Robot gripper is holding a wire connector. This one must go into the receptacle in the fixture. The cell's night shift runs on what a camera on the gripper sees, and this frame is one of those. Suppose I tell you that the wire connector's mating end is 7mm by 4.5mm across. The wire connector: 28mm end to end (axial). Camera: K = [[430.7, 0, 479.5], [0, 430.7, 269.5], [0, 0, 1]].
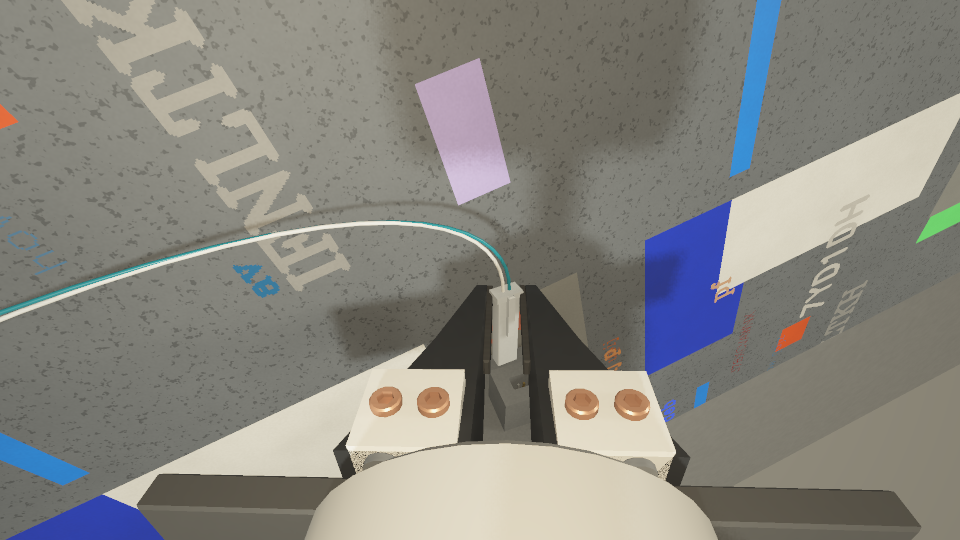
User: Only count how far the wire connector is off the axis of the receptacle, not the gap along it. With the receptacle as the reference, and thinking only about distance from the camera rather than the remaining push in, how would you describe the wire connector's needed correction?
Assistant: Closer to the camera

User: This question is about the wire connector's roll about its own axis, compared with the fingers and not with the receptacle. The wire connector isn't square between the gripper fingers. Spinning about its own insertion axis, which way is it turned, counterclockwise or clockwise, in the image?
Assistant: counterclockwise

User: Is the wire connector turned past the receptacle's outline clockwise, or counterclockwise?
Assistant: counterclockwise

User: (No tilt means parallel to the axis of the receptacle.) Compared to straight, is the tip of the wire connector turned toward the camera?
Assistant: Yes

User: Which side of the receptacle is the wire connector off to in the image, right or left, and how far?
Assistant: Left, 6 mm

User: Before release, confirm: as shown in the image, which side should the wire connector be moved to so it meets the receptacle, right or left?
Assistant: Right
